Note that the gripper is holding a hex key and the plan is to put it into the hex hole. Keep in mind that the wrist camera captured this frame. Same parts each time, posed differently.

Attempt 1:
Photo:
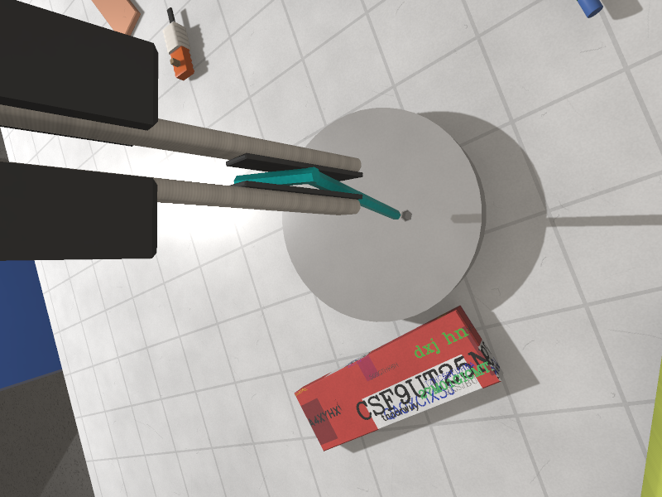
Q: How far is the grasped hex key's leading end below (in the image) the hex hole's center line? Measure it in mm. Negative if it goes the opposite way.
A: -0.1
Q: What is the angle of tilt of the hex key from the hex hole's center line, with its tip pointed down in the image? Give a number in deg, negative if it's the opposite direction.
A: 8
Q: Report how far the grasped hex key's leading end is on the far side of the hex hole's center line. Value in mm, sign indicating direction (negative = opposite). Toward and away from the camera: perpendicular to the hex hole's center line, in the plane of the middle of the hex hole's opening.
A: -0.3
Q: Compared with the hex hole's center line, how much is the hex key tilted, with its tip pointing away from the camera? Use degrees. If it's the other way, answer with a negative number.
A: -1
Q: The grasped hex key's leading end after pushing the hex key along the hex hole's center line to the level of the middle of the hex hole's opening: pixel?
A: (407, 215)

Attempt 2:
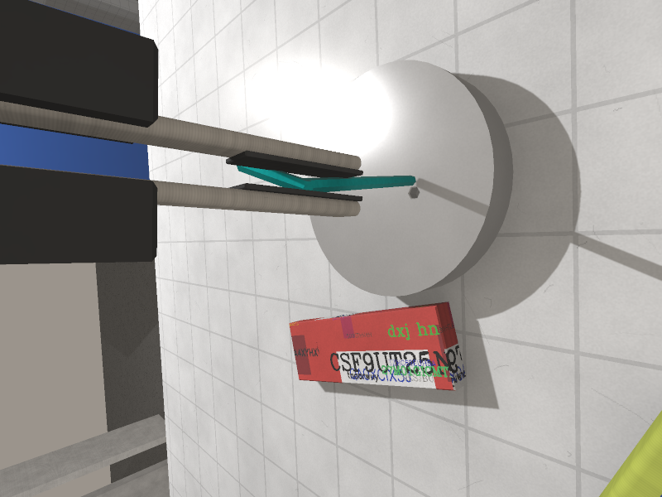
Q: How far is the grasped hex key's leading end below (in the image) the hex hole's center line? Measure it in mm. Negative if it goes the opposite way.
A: -4.6
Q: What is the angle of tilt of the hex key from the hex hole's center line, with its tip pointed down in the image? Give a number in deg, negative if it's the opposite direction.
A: -4
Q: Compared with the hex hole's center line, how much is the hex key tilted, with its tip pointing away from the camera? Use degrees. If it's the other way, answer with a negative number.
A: 11
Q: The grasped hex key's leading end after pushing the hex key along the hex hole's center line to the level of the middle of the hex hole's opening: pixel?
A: (414, 180)

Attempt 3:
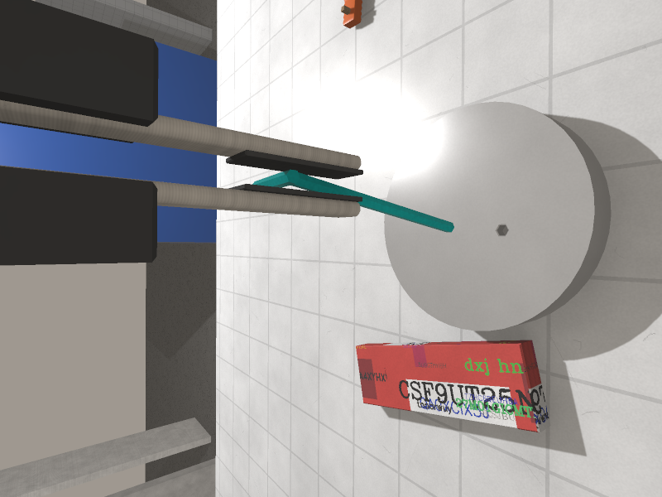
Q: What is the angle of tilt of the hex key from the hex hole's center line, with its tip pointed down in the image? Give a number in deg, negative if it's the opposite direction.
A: 9
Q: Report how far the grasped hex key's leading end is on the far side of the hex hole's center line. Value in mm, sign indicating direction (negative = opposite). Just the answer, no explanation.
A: 3.7
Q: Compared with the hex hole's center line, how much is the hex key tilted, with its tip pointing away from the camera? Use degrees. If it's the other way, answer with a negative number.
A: -5
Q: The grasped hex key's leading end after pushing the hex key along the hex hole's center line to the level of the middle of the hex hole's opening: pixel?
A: (493, 230)

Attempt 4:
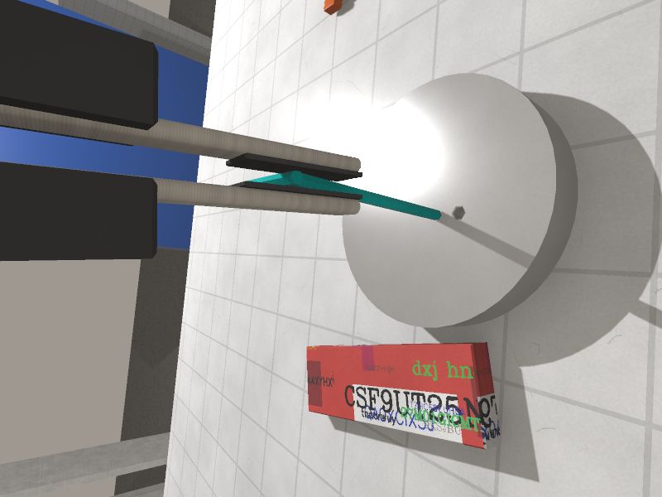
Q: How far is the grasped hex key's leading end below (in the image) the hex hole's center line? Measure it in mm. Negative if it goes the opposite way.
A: 2.8
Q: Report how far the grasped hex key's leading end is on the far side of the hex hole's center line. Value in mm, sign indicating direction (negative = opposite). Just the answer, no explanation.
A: 8.2
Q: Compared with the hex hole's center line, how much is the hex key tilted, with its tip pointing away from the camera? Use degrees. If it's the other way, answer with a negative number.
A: 3
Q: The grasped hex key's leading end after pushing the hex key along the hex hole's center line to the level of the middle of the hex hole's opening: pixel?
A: (437, 215)

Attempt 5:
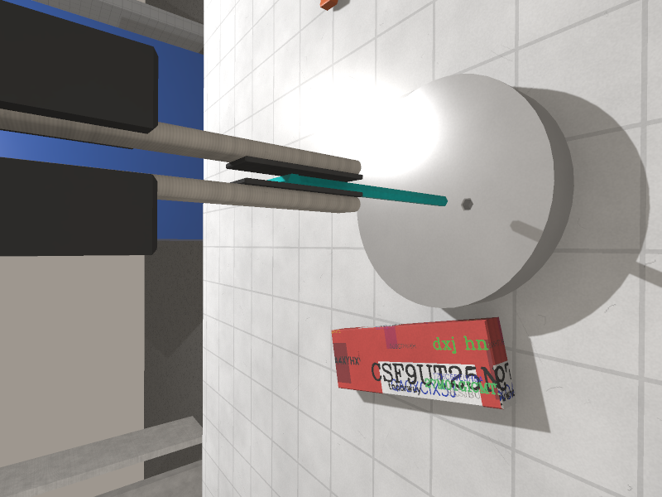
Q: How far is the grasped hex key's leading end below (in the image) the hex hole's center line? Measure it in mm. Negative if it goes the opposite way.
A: 0.0
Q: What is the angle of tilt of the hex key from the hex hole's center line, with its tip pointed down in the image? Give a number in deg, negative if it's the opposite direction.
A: 0
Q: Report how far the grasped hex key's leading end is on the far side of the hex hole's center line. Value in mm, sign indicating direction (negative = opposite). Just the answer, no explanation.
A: 0.0
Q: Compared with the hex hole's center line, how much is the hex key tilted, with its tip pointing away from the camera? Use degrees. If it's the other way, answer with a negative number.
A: 0
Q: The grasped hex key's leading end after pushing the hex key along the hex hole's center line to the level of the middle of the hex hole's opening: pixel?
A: (467, 204)

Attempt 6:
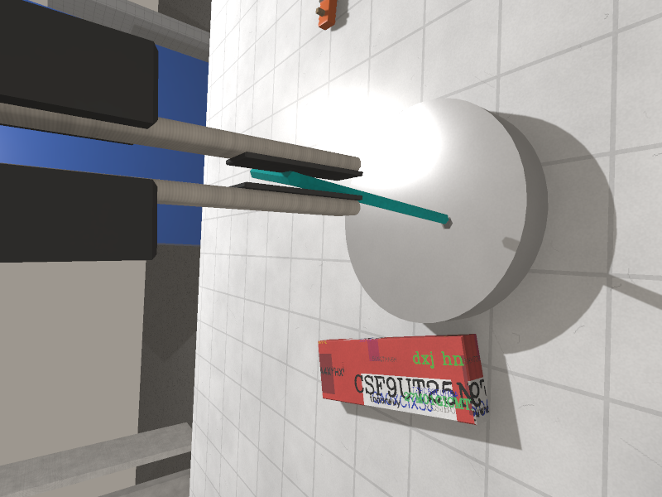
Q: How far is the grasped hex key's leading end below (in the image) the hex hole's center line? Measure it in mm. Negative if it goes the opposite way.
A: -1.4
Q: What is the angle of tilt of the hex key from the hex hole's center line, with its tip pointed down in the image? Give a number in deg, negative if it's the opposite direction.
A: 4
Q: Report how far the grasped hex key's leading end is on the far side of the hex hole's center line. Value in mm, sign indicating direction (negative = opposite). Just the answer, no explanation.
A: -8.2
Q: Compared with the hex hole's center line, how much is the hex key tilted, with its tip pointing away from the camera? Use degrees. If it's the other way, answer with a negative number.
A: -1
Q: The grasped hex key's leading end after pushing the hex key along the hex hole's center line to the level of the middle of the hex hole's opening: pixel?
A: (465, 222)

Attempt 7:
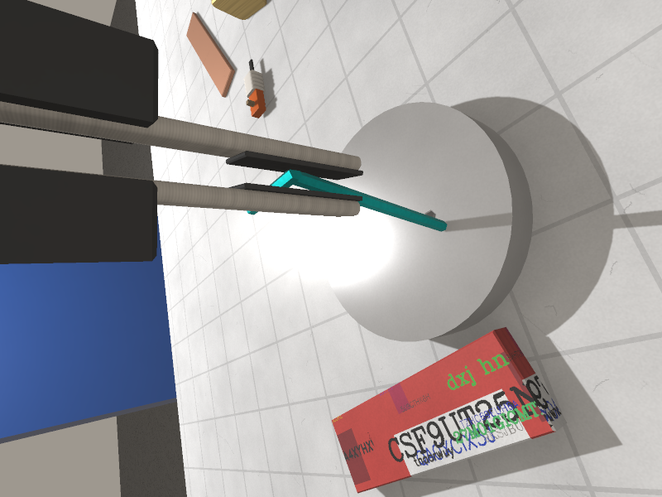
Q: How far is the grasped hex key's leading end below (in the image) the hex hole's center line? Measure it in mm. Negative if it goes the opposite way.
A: 2.8
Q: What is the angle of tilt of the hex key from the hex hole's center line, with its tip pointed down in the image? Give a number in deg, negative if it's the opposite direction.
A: 7
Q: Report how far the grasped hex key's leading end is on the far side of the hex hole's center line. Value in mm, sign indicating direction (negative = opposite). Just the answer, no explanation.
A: -6.4
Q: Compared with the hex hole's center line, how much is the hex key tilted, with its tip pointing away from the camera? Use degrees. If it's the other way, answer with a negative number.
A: -5
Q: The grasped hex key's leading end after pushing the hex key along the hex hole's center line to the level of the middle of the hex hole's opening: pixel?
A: (443, 226)

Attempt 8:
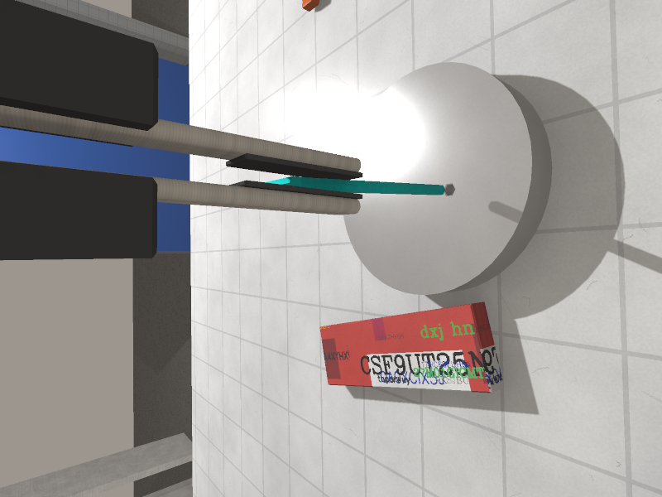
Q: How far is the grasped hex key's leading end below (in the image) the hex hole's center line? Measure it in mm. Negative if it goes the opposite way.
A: 0.6
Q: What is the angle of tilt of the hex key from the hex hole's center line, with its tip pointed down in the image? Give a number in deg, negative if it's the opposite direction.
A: -4
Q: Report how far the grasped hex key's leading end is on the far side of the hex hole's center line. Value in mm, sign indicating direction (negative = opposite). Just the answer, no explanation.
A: -4.1
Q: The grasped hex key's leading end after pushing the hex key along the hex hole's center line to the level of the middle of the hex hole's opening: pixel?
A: (458, 193)
